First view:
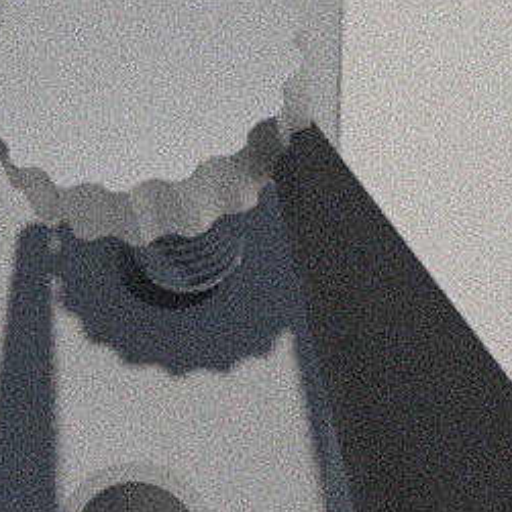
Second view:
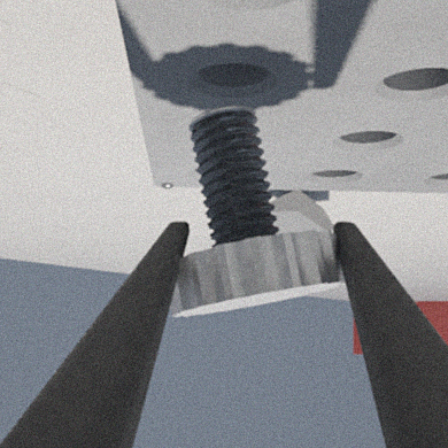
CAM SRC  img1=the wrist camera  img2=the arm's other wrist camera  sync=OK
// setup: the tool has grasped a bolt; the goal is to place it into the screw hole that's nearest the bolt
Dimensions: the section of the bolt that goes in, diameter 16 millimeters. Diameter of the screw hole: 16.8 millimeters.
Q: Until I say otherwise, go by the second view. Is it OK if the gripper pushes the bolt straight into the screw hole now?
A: Not yet. Tilt the bolt's tail end 12 degrees left, pivoting on its leading end. Shift the bolt 0.25 cm right and 0.48 cm away from the camera. Then push it straight in.
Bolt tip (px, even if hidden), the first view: [190, 246]
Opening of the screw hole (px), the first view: [171, 255]
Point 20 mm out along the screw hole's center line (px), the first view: [176, 179]
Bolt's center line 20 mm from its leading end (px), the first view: [166, 165]
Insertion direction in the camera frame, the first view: [0.09, 0.58, 0.81]
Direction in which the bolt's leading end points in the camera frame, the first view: [0.29, 0.56, 0.77]
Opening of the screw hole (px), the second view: [233, 81]
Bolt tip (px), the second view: [221, 118]
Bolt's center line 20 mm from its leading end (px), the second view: [238, 203]
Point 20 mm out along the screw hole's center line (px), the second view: [231, 164]
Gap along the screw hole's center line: 1.05 cm
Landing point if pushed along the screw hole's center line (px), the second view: [222, 73]
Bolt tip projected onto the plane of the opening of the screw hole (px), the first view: [186, 283]
